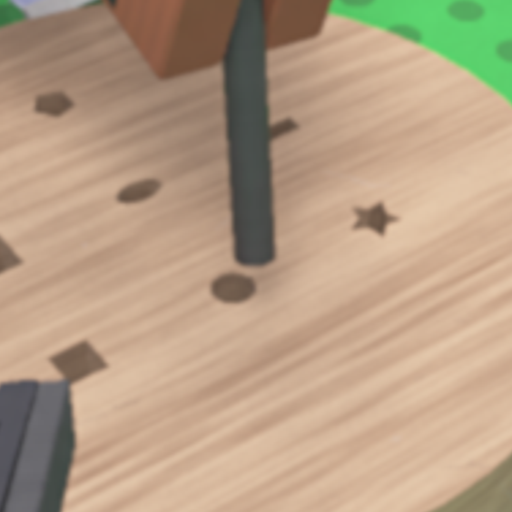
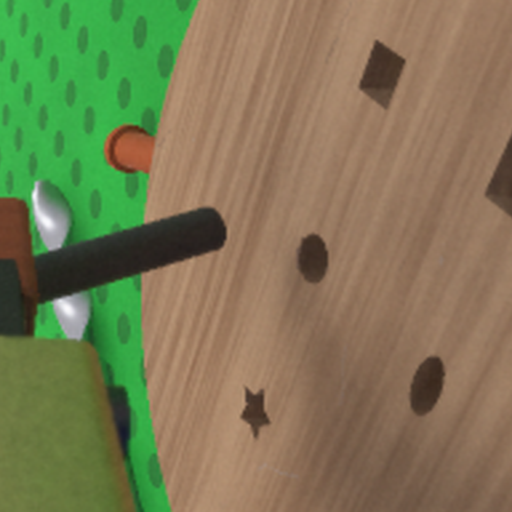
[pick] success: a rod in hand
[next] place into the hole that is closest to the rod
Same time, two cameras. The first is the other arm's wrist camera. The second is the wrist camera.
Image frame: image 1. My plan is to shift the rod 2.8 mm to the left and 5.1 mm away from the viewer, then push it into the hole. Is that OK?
Not yet. Swing the rod's back end 3 degrees to the right and 17 degrees toward the viewer, pivoting on its tip. Then make that move, and push it straight in.
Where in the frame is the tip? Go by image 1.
(255, 258)
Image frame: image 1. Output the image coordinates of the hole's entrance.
(232, 287)
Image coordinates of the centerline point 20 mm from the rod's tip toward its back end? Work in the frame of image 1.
(247, 112)
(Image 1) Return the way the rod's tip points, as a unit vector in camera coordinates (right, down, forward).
[0.01, 0.92, 0.40]
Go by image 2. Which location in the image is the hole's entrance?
(312, 259)
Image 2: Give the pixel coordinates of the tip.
(212, 227)
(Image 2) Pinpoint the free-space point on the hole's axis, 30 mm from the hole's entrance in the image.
(67, 259)
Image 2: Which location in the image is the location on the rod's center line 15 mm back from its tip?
(106, 259)
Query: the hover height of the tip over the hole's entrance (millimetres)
10.1
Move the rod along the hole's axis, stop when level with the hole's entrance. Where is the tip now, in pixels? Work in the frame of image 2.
(289, 228)
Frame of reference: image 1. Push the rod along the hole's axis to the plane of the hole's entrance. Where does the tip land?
(254, 315)
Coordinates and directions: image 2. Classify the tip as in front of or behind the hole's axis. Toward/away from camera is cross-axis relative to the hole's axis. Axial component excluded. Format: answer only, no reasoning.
behind
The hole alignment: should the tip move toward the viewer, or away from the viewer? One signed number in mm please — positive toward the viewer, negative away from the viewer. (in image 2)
4.6
